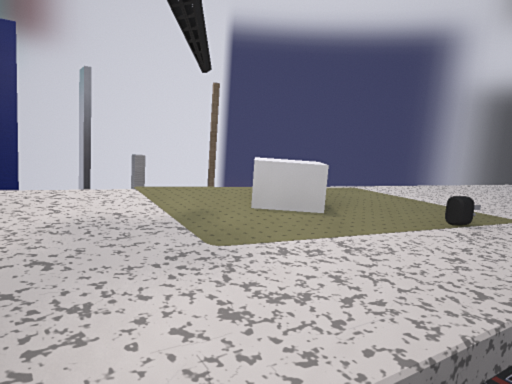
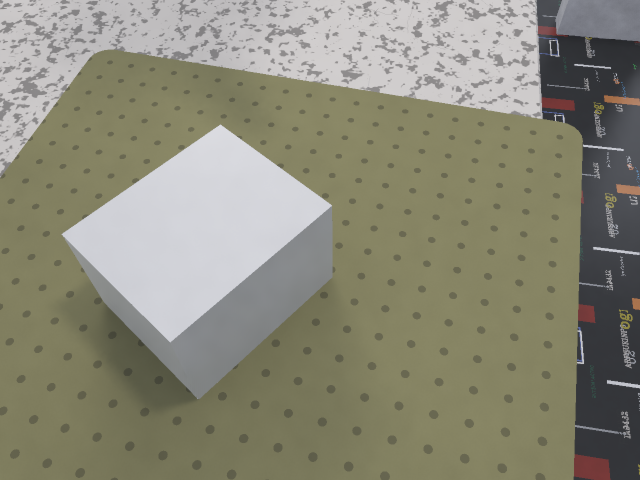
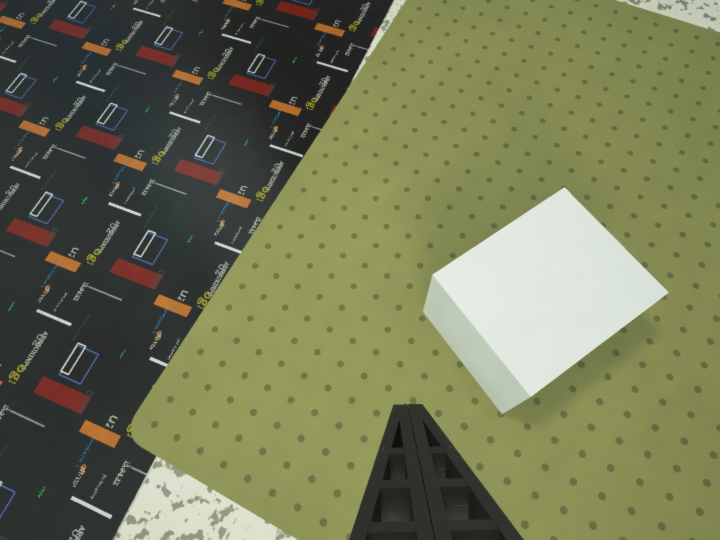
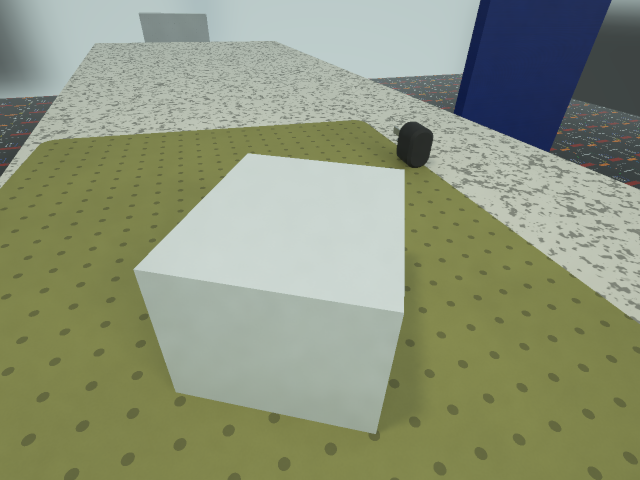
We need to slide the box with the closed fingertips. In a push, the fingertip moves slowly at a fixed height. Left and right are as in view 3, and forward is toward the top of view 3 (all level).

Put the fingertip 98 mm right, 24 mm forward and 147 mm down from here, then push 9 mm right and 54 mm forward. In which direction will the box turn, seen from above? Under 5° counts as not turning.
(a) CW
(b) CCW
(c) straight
b
